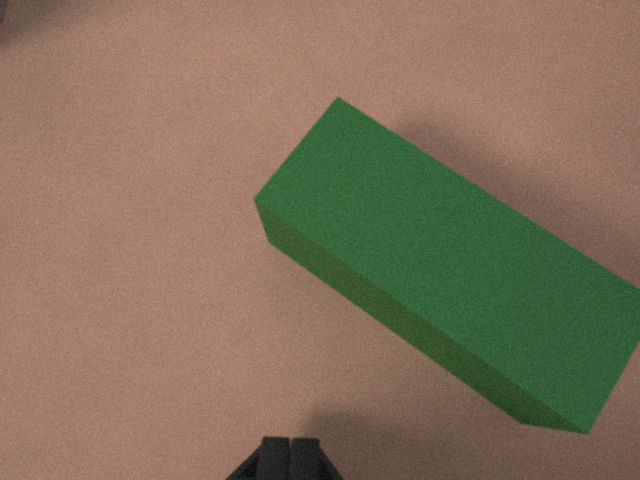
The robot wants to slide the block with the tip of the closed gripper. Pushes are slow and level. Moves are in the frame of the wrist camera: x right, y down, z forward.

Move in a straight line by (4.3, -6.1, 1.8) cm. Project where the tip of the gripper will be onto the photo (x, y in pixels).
(453, 206)

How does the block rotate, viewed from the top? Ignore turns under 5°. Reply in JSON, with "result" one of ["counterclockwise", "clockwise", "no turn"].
{"result": "clockwise"}
